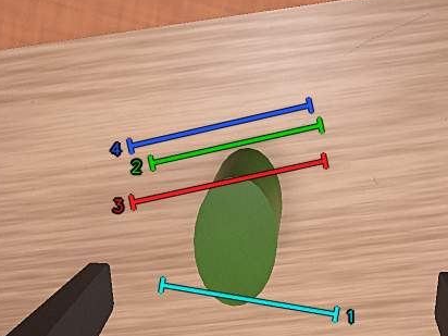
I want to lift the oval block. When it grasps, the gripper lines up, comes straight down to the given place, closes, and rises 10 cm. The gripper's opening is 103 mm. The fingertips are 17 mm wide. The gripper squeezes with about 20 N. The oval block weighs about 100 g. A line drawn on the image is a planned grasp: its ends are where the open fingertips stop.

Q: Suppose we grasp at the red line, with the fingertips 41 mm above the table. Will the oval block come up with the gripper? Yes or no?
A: No
